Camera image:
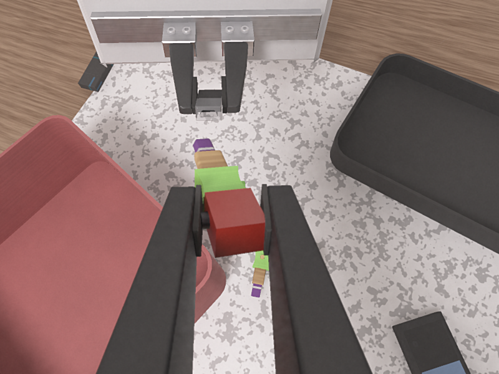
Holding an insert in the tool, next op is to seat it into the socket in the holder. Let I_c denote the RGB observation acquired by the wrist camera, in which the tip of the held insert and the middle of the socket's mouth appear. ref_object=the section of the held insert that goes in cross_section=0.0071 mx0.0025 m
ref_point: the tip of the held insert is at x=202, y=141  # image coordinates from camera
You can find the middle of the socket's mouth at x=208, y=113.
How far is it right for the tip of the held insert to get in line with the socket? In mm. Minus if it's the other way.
0.9
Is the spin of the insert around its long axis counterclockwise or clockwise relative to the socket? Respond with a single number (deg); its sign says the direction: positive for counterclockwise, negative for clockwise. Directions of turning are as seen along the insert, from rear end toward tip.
-4
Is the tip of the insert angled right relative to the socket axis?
no
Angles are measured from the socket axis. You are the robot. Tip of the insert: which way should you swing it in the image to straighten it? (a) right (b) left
a
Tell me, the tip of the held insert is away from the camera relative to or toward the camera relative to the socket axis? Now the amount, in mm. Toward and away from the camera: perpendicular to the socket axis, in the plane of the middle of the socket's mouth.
toward, 3.7 mm
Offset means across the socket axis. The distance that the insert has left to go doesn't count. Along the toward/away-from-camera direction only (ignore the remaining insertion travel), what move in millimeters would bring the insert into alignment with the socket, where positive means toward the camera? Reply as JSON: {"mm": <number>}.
{"mm": -3.7}
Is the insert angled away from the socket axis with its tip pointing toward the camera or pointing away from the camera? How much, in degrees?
toward, 1 degree
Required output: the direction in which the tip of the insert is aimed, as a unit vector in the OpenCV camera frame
[-0.27, -0.59, 0.76]
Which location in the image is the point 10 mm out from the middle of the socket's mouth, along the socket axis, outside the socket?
x=207, y=122
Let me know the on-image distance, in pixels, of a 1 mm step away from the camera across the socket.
2.1
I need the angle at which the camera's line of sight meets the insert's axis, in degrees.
31 degrees
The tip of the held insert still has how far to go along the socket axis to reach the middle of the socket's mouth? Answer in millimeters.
36.3 mm
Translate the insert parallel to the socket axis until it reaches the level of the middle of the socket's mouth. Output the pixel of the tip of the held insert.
x=207, y=105
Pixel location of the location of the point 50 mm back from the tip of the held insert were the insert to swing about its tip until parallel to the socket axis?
x=190, y=232
